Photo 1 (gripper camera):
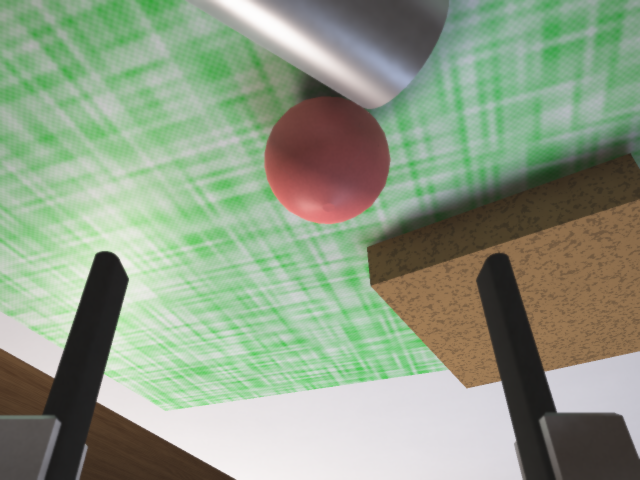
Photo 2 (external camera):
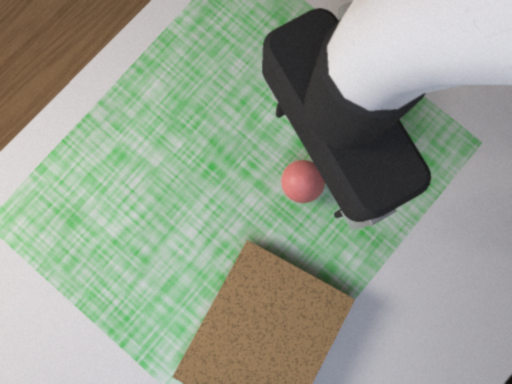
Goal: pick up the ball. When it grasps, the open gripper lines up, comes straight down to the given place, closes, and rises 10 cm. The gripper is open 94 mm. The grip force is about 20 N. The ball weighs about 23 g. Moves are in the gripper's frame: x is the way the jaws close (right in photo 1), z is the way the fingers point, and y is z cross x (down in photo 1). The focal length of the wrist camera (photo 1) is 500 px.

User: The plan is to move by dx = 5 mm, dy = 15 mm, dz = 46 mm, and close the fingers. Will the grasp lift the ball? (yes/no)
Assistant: yes

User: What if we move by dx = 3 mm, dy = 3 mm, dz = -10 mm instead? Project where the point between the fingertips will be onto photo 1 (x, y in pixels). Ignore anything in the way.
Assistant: (316, 305)

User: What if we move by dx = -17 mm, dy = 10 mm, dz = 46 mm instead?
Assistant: (255, 171)

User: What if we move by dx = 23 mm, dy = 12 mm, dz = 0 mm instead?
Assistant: (383, 292)

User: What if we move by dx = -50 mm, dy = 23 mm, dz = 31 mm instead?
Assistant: (155, 231)
